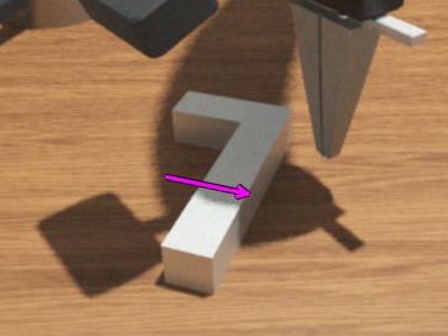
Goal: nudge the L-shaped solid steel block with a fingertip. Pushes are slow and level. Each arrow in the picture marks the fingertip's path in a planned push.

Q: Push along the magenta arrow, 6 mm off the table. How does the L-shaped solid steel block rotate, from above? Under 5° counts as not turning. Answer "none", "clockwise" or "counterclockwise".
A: counterclockwise

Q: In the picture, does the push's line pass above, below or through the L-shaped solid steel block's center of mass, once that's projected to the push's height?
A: Below it

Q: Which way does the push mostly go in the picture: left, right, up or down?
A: right

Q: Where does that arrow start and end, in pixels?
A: From (166, 176) to (247, 193)
